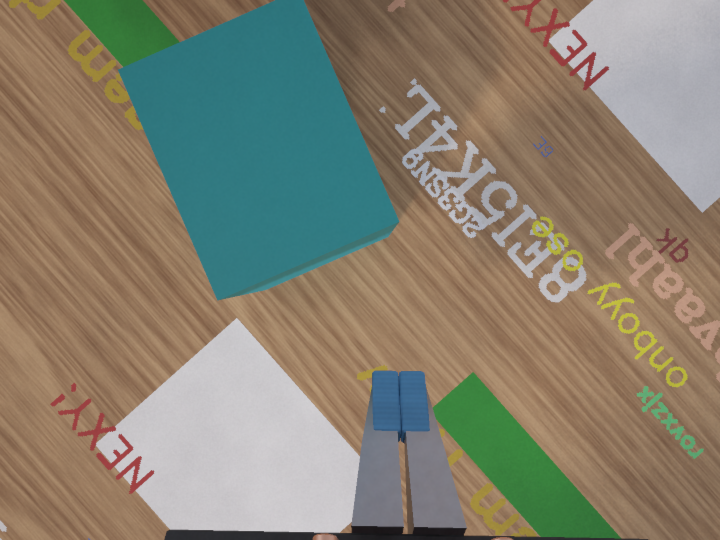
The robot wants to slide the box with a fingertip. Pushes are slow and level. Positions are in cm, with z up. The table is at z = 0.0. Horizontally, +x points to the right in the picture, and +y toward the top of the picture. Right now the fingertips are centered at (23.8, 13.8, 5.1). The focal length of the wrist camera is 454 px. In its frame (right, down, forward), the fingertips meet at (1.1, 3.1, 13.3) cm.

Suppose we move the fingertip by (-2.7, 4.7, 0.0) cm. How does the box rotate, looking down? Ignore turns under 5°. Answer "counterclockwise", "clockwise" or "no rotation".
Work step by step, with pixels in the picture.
The push goes from (397, 377) to (304, 217).
In the picture, it goes mostly up.
The center of mass is at (279, 169). Projected to the push's height, it's at (265, 154).
The push's line passes through the center of mass.
Pushing up, through the center of mass, slides it with almost no turn.
Answer: no rotation
